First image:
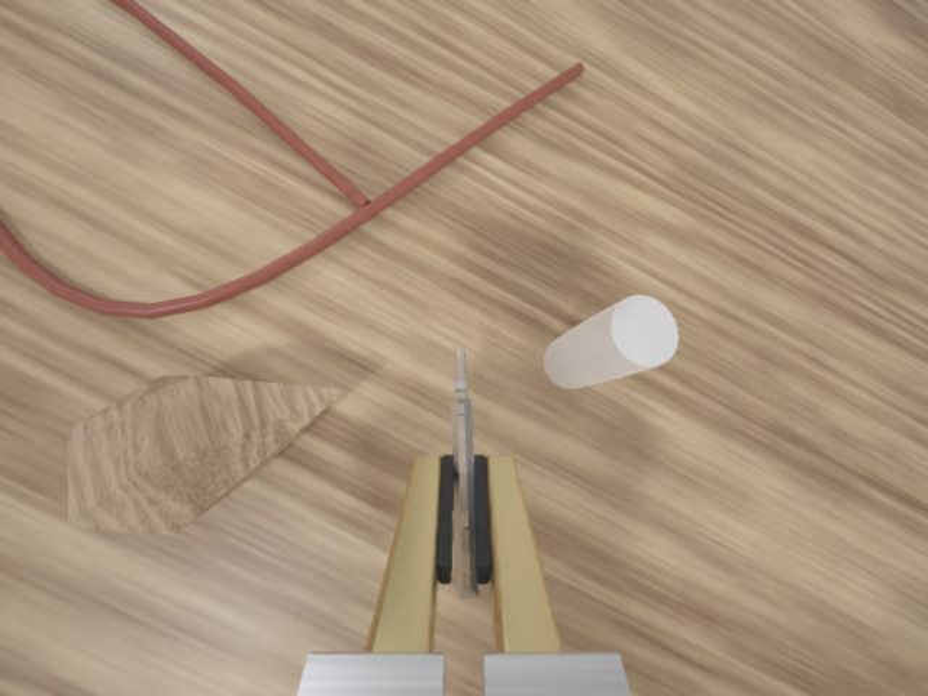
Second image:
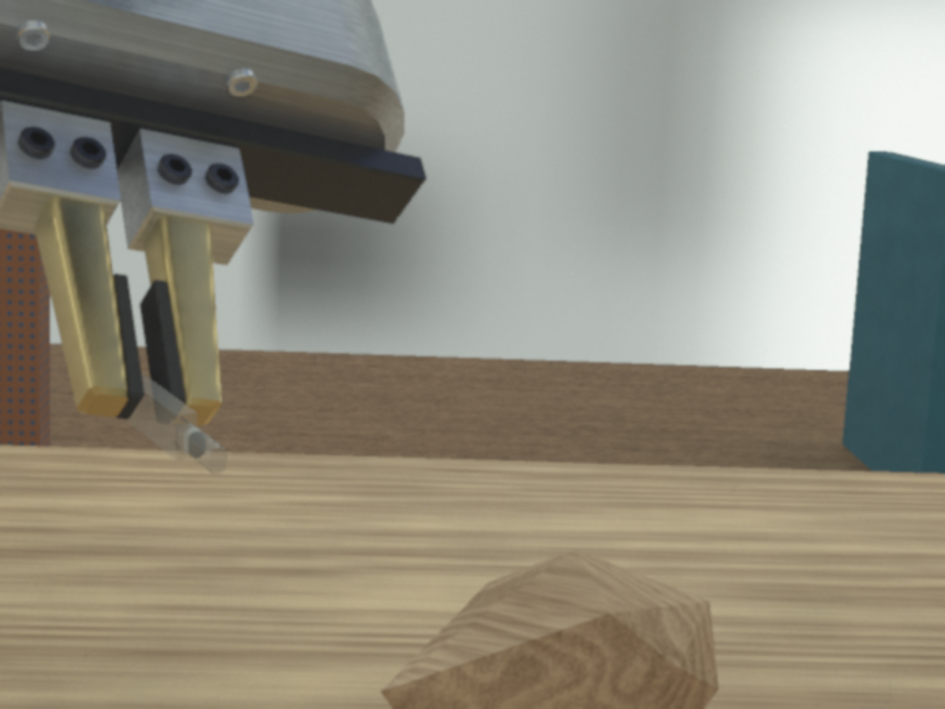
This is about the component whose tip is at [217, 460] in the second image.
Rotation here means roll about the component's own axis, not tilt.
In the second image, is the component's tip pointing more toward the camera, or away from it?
toward
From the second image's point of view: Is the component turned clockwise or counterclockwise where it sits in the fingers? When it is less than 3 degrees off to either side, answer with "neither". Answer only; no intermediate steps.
counterclockwise
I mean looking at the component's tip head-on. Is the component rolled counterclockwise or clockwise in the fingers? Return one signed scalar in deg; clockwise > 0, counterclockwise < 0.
-12.9
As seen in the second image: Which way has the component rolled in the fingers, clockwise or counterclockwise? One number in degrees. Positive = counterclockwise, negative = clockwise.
12.9
